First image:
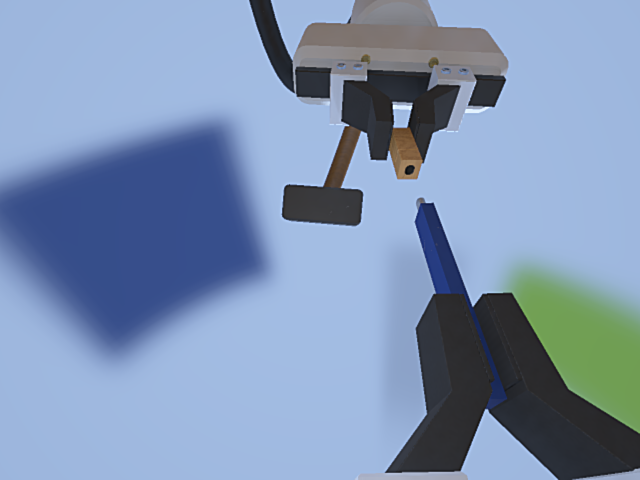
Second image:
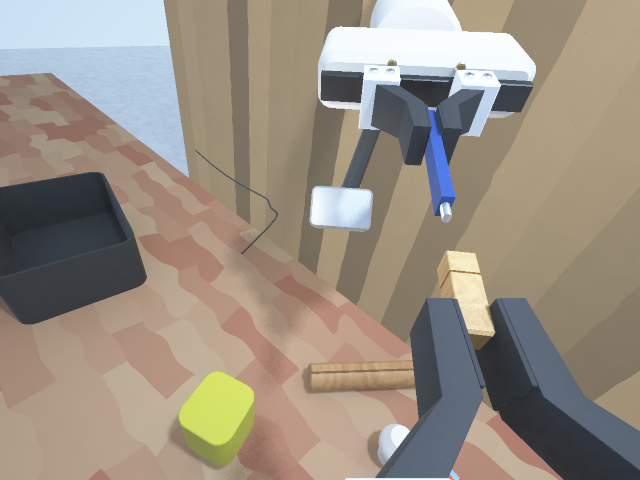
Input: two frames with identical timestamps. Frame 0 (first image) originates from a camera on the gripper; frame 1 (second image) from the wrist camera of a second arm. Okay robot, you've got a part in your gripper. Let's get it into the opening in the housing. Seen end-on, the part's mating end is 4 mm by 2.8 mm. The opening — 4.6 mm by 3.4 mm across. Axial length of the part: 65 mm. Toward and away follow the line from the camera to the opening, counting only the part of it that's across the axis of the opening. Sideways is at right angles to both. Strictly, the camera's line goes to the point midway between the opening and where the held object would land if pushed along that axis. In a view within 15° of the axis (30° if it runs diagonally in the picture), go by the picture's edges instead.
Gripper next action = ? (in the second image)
It's lined up and straight, so slide it straight in.

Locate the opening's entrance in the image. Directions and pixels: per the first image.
[409, 170]

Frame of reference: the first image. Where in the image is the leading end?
[420, 201]

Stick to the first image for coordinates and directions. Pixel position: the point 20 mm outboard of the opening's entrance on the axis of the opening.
[421, 205]

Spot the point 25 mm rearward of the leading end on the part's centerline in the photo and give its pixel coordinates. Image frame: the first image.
[438, 257]

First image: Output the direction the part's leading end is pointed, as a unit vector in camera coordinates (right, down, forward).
[-0.02, -0.75, 0.66]

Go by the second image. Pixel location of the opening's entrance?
[455, 262]

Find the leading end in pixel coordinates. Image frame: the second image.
[447, 218]

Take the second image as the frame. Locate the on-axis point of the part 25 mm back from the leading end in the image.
[437, 172]

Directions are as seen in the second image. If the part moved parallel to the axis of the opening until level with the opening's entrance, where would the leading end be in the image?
[455, 262]

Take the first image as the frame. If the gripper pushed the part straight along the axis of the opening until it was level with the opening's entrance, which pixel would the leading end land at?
[409, 170]
